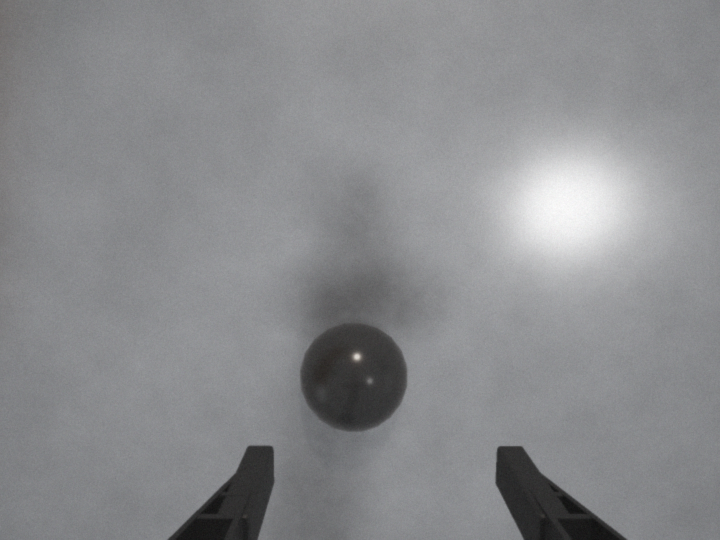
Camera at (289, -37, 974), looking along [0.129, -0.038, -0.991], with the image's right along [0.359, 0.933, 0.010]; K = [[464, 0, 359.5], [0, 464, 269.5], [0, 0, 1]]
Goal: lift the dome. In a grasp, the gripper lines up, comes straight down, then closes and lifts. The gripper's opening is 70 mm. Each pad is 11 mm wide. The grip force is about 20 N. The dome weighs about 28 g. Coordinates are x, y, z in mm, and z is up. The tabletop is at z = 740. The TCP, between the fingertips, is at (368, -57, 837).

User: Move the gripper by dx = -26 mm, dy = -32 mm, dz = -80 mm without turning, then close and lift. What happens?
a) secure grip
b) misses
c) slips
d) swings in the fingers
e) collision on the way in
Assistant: e
